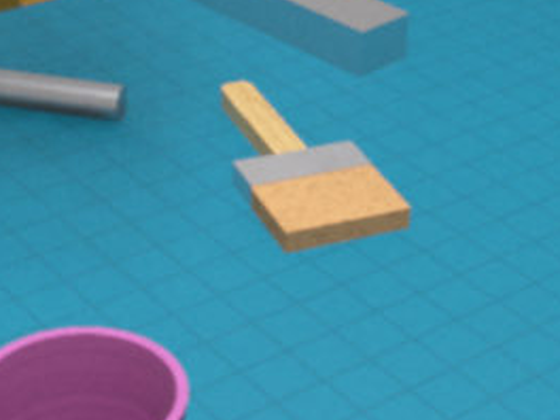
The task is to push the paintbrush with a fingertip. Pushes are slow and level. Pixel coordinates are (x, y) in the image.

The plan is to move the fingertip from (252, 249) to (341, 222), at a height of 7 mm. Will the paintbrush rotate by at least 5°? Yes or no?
Yes
